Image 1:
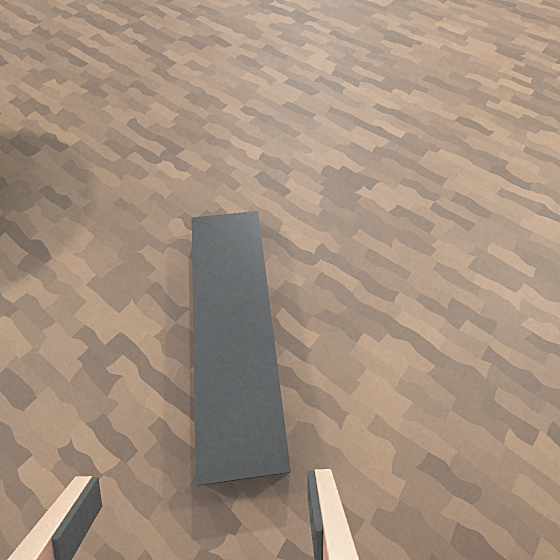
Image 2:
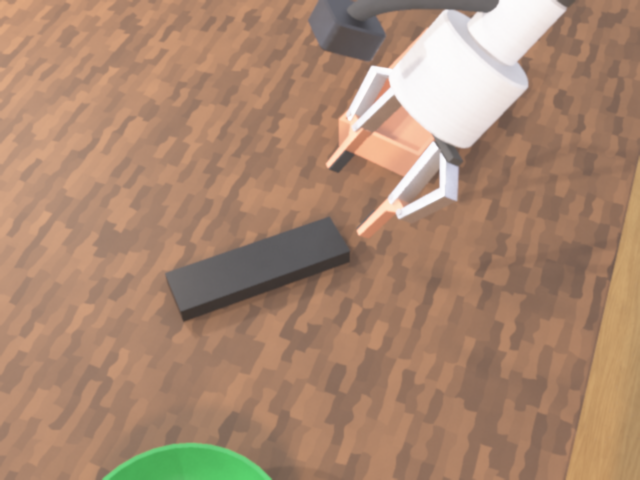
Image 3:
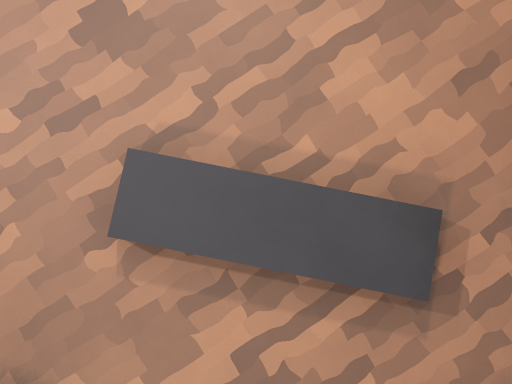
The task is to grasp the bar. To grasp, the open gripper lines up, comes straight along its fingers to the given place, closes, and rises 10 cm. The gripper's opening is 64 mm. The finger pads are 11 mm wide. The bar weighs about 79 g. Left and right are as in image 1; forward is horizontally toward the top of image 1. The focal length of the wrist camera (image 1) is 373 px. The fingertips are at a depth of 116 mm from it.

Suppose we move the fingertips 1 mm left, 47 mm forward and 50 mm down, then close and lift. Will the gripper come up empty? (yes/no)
no
